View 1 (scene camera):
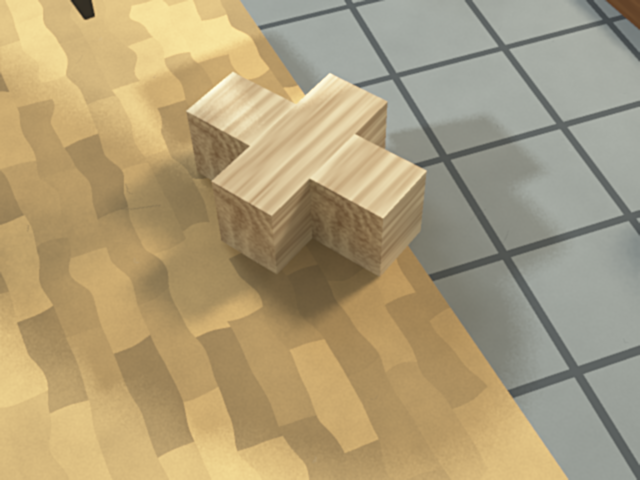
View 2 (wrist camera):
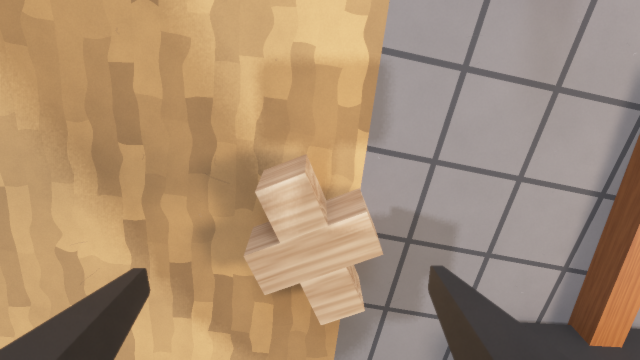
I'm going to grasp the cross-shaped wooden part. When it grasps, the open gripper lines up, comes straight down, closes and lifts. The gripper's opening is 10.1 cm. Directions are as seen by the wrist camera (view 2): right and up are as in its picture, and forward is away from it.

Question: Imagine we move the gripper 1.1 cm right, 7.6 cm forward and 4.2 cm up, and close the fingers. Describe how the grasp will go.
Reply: It's held firmly, and lifts cleanly.

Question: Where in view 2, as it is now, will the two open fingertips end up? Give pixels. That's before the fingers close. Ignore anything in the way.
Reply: (229, 169) and (409, 168)

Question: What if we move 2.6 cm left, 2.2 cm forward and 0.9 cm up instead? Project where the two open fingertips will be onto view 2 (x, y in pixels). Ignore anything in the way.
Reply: (109, 243) and (351, 241)
